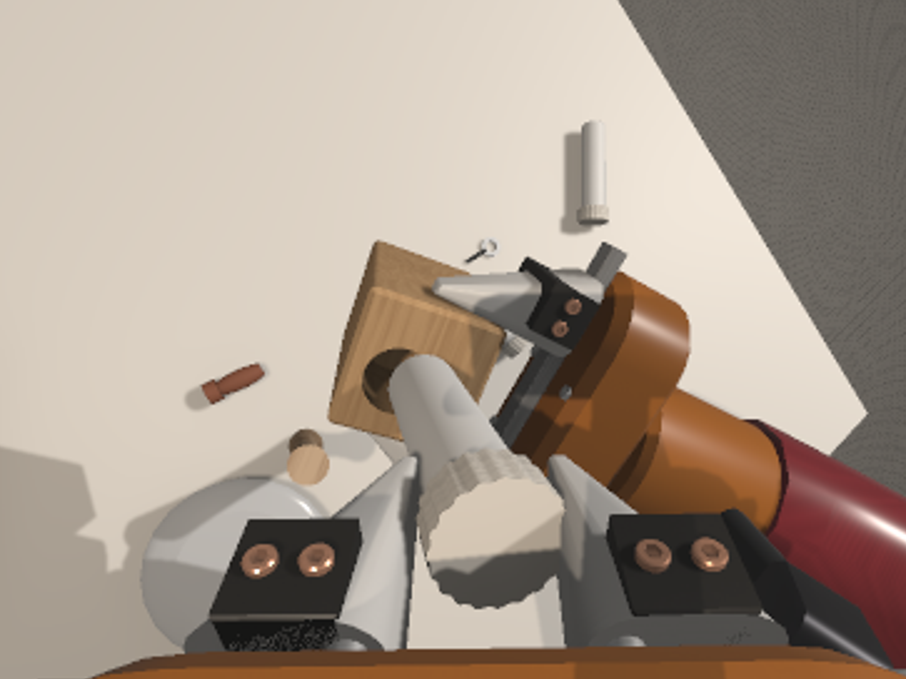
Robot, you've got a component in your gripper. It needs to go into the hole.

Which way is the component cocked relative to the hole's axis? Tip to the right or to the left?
left
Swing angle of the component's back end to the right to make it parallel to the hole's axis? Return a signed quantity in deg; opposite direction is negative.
-6
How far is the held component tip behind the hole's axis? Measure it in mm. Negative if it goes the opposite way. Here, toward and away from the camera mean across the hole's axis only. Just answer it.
1.0
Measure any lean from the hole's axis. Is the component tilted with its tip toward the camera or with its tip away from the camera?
It's tilted 4° with its tip away from the camera.
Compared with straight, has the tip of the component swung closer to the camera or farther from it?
farther
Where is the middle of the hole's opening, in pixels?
(398, 382)
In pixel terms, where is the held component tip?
(422, 386)
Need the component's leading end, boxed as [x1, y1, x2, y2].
[391, 357, 452, 414]
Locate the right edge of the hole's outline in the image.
(434, 378)
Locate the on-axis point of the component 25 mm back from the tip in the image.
(437, 416)
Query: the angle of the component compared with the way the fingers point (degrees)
22°
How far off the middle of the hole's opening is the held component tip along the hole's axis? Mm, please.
3.2 mm
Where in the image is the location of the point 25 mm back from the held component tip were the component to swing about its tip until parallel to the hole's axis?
(428, 423)
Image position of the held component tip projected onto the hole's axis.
(398, 386)
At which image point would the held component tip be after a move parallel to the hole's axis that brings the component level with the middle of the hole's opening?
(421, 382)
